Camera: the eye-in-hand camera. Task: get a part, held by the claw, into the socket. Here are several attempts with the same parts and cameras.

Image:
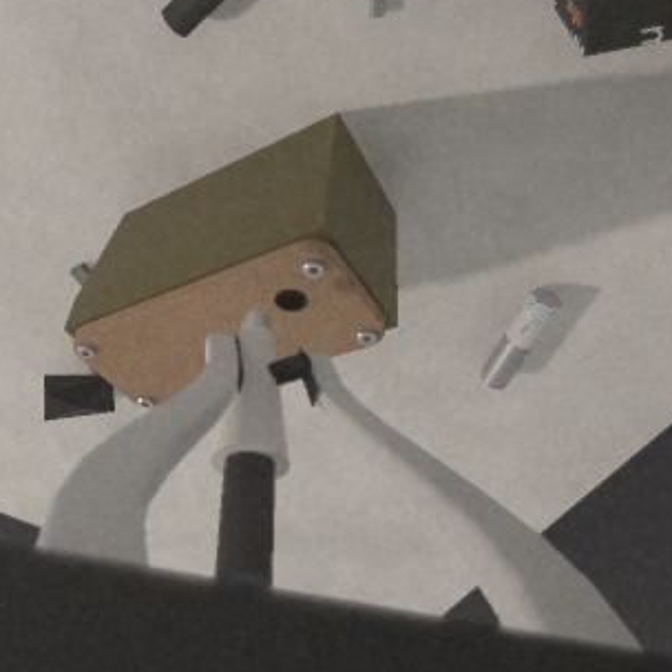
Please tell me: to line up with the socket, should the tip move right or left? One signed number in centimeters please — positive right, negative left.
+0.8

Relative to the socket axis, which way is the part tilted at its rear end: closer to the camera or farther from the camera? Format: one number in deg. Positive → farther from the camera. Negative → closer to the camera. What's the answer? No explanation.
0

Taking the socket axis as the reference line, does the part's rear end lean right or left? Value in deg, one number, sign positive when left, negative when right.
-2
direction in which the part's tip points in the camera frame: [0.10, -0.69, 0.72]

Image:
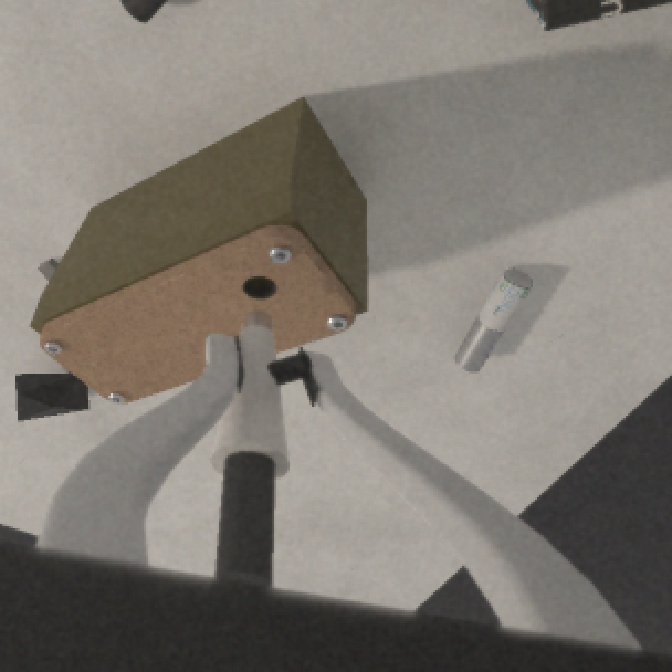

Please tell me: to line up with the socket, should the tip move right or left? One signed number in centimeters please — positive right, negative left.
0.0

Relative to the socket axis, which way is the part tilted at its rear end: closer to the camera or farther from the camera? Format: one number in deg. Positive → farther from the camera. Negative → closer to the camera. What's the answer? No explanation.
0

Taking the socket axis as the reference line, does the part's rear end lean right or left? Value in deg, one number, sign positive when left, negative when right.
0
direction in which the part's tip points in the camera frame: [0.10, -0.69, 0.72]

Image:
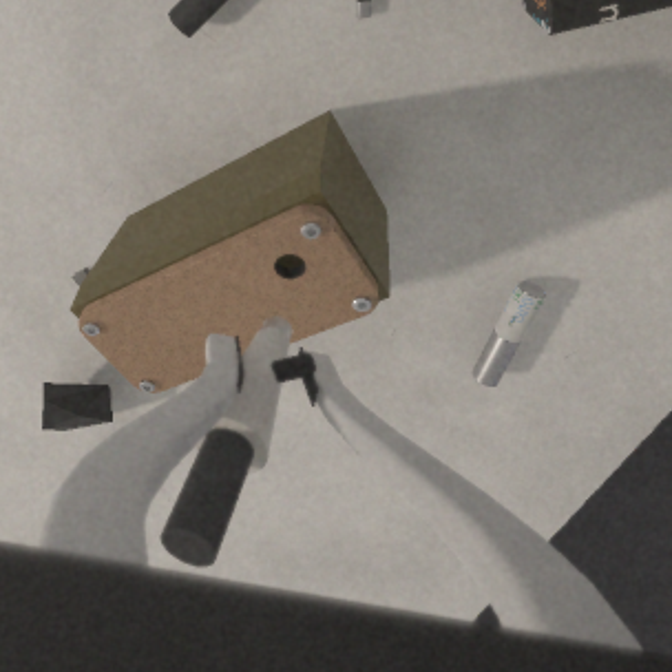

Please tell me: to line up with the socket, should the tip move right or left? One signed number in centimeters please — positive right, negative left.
+0.2

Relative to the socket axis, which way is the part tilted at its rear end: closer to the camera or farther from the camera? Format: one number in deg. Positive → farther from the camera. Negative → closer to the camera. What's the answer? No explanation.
-3

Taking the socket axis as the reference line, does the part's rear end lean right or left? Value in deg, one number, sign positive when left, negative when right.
+12
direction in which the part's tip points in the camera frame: [0.34, -0.53, 0.78]

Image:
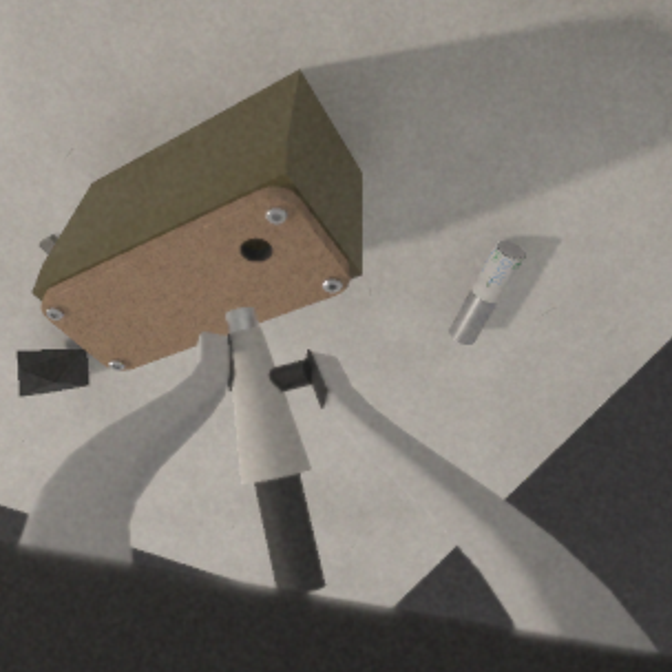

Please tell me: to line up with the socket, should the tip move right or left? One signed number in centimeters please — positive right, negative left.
+0.3

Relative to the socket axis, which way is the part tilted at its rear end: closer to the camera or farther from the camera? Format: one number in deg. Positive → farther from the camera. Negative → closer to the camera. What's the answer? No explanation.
+30

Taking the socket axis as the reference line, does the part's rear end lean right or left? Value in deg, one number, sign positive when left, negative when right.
-17
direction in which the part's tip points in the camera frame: [-0.20, -0.94, 0.29]

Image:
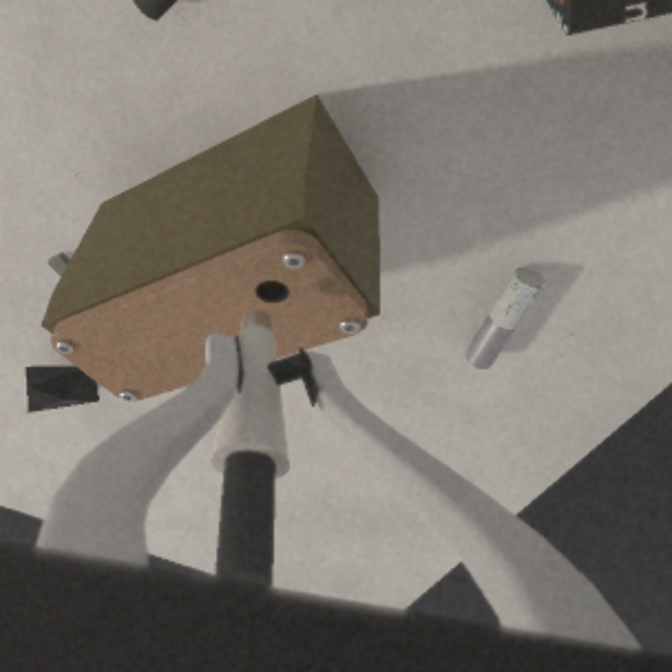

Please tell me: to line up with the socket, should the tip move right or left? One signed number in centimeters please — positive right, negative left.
+0.3

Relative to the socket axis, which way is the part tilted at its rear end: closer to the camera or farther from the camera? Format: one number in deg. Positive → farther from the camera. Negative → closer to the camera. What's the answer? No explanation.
-2

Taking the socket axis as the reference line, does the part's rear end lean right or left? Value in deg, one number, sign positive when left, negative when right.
-1
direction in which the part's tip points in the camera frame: [0.10, -0.68, 0.72]

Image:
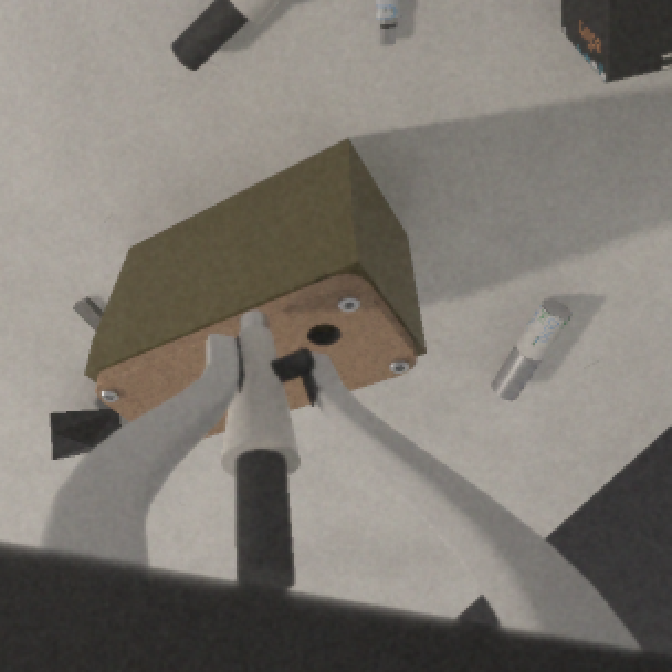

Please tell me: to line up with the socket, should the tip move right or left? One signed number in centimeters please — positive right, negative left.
+1.8

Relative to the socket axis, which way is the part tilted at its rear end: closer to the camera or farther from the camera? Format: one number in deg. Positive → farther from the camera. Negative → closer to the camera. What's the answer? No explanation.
-1

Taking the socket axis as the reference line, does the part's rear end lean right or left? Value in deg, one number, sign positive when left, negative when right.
-2
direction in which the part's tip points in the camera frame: [0.02, -0.67, 0.74]
